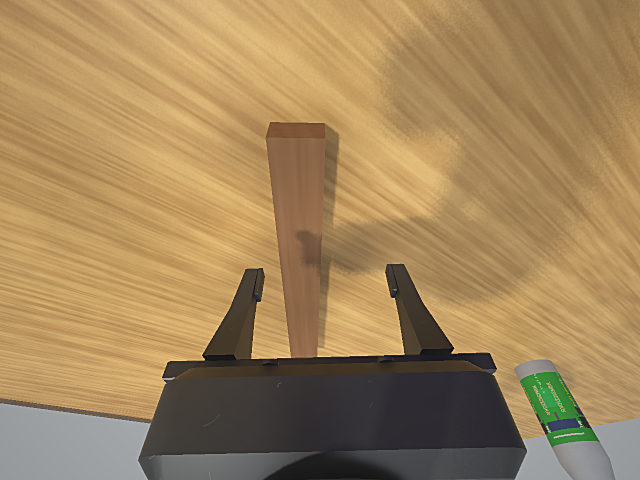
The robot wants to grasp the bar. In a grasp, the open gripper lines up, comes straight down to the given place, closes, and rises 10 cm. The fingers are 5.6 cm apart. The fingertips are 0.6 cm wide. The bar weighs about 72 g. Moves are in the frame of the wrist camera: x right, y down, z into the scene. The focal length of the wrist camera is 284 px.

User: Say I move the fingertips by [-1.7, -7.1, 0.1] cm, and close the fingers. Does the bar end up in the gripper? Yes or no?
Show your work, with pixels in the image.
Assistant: Open fingertips: [227, 117] and [347, 113]
Their height above the table: 1.0 cm
Way in: clear.
Between the pads: nothing. They close 0.3 cm to the side of it.
Answer: No

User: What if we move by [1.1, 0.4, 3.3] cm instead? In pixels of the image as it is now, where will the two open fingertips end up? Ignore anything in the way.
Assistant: [293, 271] and [390, 268]

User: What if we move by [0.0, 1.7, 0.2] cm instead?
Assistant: [264, 307] and [384, 303]

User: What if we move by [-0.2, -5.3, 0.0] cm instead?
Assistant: [259, 157] and [381, 152]

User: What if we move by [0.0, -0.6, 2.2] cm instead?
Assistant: [272, 256] and [376, 253]

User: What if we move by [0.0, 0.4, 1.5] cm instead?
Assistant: [269, 275] and [378, 272]

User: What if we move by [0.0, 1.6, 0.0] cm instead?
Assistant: [264, 307] and [385, 303]

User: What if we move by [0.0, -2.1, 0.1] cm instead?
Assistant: [264, 227] and [385, 223]

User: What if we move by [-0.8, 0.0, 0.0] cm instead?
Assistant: [246, 271] and [367, 267]
